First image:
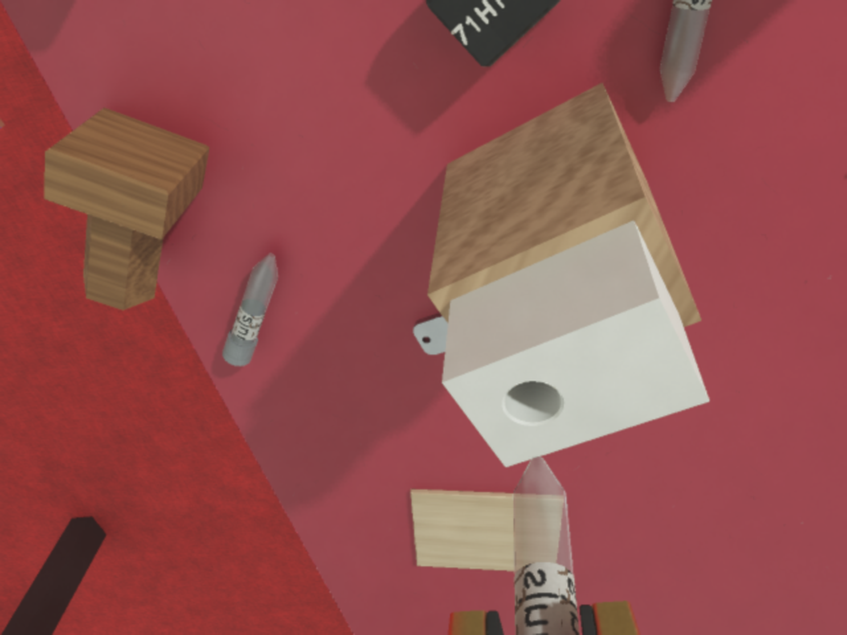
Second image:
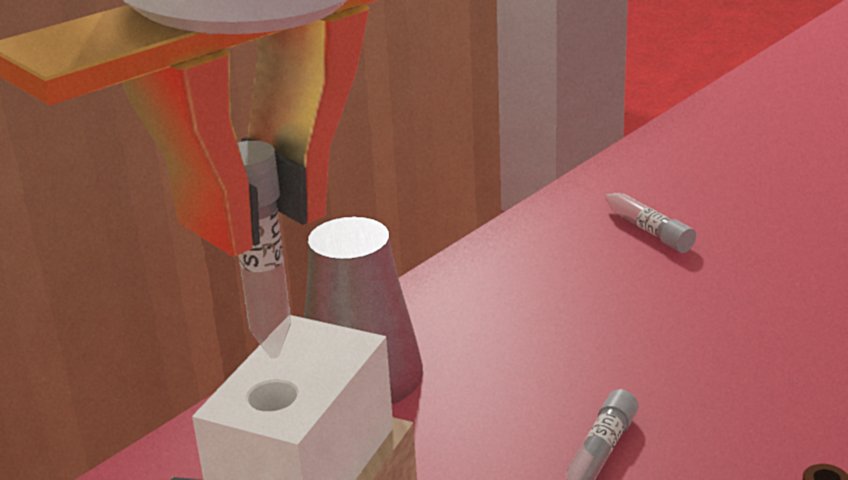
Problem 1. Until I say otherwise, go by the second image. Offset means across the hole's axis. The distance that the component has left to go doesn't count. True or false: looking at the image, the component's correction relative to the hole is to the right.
False

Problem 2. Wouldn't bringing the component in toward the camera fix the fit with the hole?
No
